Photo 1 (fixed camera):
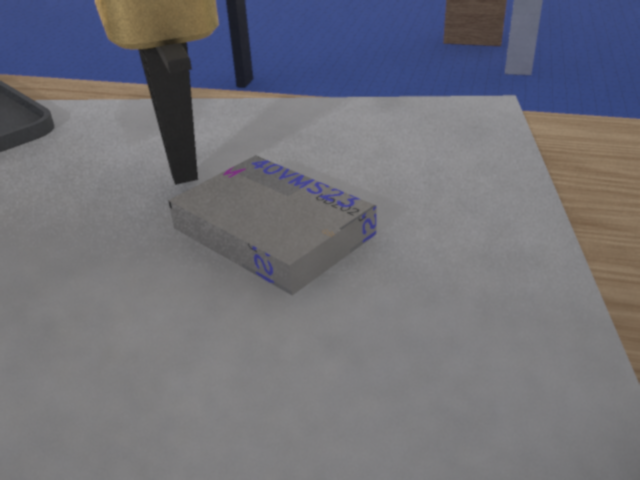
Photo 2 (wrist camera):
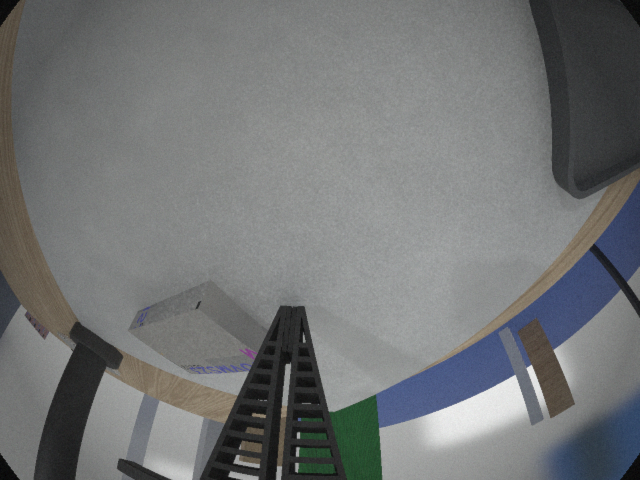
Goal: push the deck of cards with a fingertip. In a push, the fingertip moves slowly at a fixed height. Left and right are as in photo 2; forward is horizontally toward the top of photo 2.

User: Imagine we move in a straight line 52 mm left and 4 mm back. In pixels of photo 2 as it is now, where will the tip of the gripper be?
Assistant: [203, 311]

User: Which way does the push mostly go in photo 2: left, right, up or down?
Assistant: left

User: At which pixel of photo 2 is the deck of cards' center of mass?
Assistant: [197, 339]

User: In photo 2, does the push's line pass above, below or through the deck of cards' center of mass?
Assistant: Above it

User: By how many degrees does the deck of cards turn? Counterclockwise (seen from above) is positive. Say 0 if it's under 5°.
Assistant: 17
